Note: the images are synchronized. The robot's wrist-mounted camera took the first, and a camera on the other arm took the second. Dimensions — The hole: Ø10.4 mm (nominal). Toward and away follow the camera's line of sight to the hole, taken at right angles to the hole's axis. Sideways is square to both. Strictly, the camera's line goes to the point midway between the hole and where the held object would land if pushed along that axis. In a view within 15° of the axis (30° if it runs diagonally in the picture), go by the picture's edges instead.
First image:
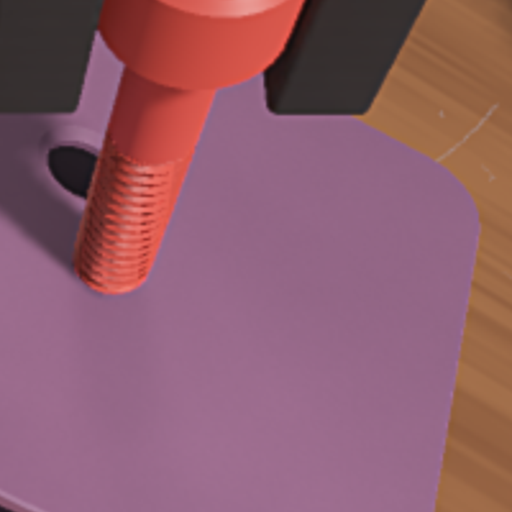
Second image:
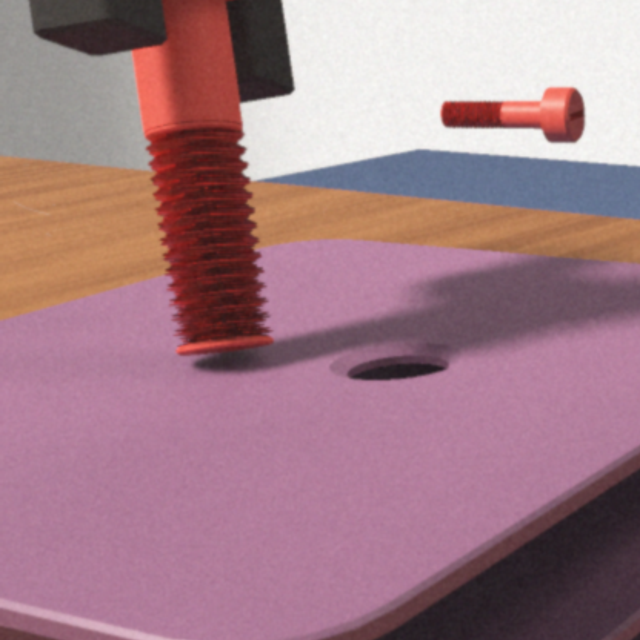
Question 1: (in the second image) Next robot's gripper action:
Tilt the grasped part's top 18° toward the viewer, pivoting on its tip. Shift the grasped part 16.7 mm to the right and 6.0 mm toward the viewer. Then guide it straight in.
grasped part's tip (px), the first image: (111, 261)
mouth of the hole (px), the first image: (86, 164)
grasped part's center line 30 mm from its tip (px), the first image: (169, 77)
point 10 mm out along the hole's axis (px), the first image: (122, 101)
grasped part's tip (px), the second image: (226, 349)
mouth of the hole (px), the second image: (397, 361)
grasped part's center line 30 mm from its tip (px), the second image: (184, 64)
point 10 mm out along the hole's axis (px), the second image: (388, 267)
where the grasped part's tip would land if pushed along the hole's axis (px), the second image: (228, 363)
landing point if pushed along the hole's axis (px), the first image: (105, 270)
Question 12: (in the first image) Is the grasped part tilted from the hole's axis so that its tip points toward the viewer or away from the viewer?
away
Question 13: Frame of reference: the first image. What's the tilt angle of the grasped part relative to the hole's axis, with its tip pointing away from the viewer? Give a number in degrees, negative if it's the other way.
15
